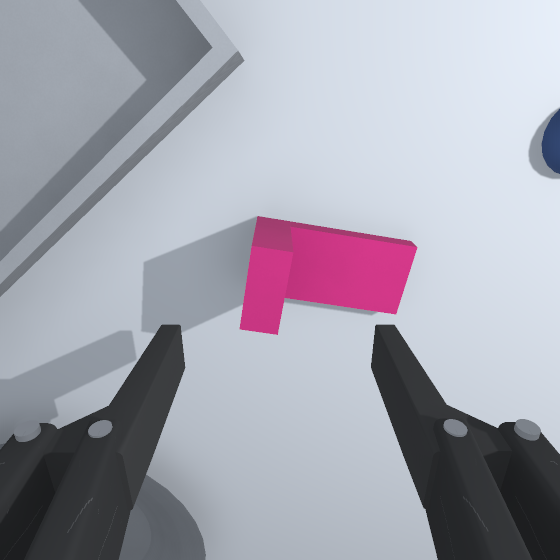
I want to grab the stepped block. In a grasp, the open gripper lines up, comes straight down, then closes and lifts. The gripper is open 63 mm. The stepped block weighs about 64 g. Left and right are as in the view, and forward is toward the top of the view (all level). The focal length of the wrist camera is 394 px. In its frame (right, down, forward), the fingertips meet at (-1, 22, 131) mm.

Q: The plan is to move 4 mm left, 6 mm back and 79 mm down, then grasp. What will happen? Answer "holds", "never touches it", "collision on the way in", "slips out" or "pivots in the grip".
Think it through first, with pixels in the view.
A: Open fingertips: (209, 274) and (330, 274)
Their height above the table: 21 mm
Way in: clear.
The fingers overlap it by 31 mm from their tips.
Width at the pads: 20 mm
Once gripped, the pads press on it head-on.
Weight: about 64 g
Center of mass: (303, 269), 20 mm horizontally from the middle of where it's gripped
The pads can hold that.
Answer: holds
